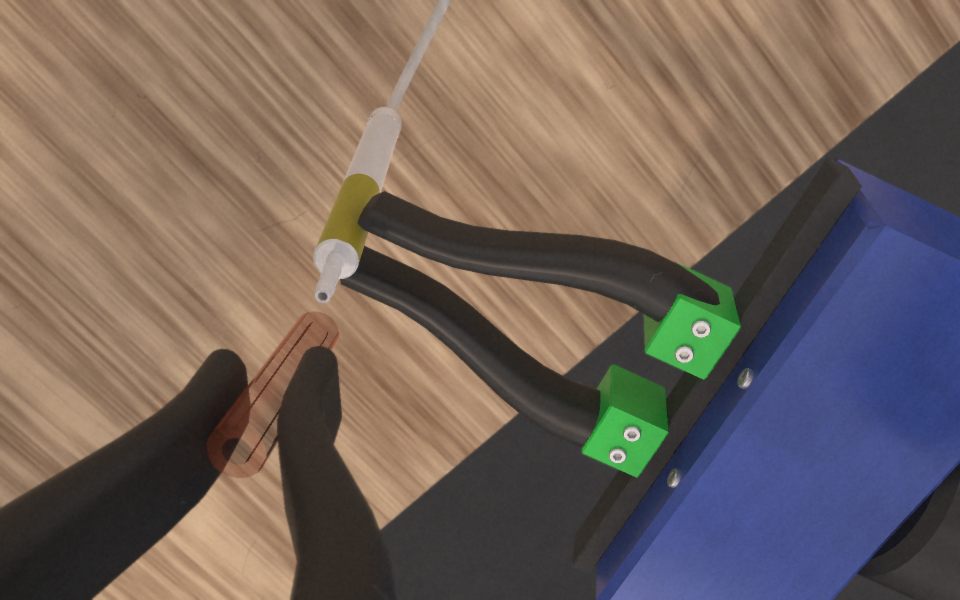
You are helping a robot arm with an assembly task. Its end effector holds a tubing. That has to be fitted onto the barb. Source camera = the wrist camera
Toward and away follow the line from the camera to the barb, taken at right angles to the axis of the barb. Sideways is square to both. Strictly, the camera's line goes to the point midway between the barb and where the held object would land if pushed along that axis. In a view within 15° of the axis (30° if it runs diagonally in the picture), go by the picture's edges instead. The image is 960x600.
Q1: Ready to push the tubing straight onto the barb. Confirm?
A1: Not yet. Swing the tubing's back end 7° right and 9° farther from the camera, pivoting on its leading end. Shift the tubing 1.4 mm left and 2.6 mm closer to the camera. Then push it straight on.

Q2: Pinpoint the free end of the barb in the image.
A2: (322, 296)

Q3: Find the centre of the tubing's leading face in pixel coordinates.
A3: (317, 331)

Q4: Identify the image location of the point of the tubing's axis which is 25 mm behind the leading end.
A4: (283, 381)

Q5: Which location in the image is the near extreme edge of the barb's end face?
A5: (324, 290)

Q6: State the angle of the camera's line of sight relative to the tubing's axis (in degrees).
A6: 26

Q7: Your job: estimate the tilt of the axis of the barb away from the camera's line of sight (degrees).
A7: 32

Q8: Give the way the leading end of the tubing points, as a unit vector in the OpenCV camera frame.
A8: [0.07, -0.33, 0.94]

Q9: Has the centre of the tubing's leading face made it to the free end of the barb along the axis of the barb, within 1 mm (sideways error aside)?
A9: no

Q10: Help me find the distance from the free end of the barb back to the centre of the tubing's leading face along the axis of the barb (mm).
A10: 10.0

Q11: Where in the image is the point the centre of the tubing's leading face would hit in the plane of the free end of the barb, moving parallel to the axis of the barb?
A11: (325, 307)

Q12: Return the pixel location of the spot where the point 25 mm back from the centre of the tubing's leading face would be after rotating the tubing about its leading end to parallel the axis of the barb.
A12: (292, 403)
